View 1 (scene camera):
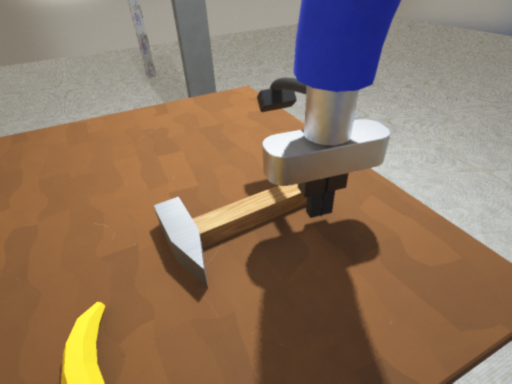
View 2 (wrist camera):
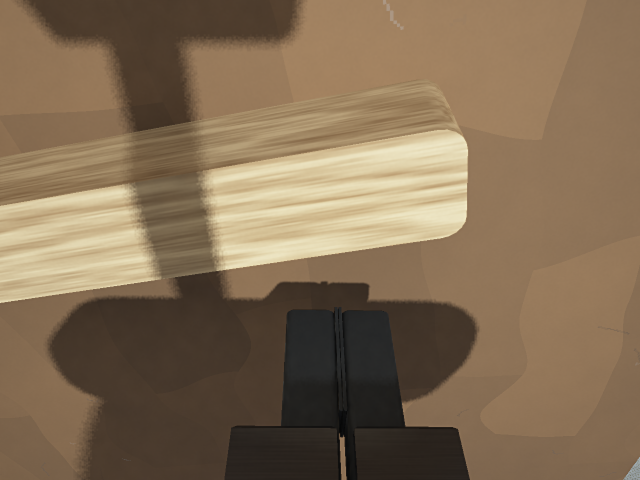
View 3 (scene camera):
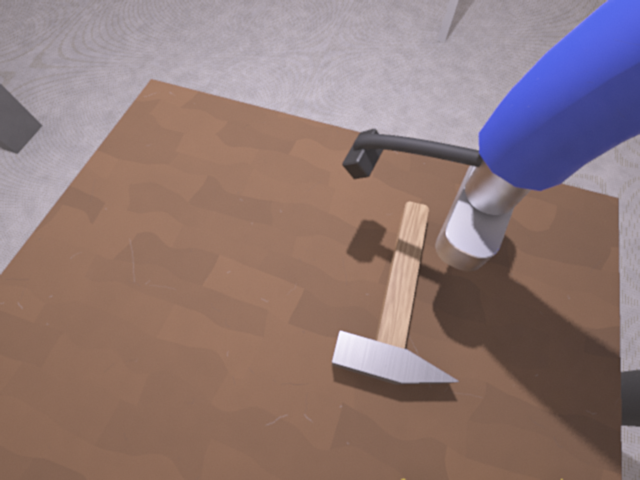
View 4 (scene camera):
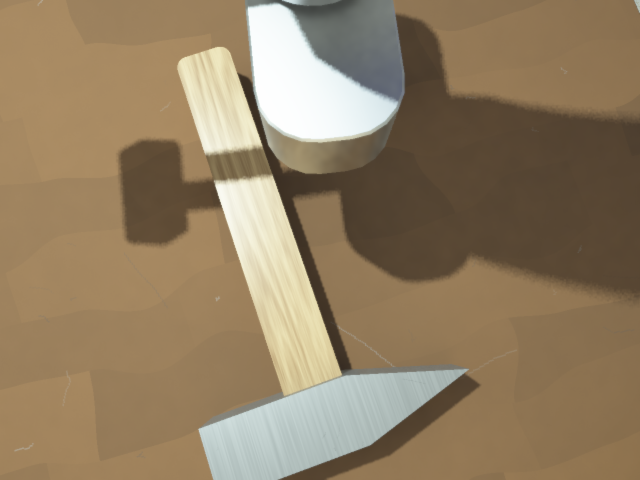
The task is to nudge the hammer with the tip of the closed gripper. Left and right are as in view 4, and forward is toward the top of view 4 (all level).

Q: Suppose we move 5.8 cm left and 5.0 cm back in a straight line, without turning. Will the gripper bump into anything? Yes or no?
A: Yes
